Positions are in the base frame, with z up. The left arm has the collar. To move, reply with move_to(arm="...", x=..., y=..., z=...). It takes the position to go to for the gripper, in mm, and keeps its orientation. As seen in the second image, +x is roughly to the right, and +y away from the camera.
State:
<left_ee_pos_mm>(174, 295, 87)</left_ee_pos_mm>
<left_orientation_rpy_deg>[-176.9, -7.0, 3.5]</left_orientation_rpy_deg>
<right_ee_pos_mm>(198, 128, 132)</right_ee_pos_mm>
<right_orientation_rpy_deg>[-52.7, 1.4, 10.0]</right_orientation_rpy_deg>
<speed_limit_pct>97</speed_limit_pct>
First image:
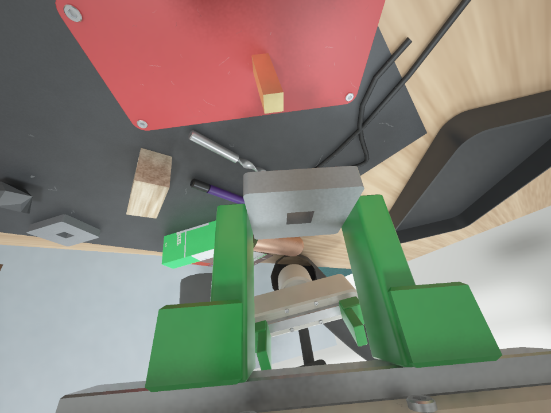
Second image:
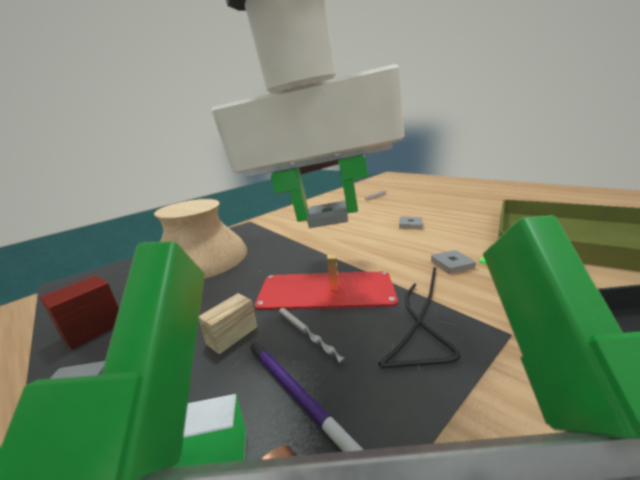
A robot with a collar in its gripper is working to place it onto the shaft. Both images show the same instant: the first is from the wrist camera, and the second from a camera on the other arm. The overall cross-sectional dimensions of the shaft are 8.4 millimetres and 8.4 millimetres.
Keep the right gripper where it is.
move_to(arm="right", x=198, y=128, z=132)
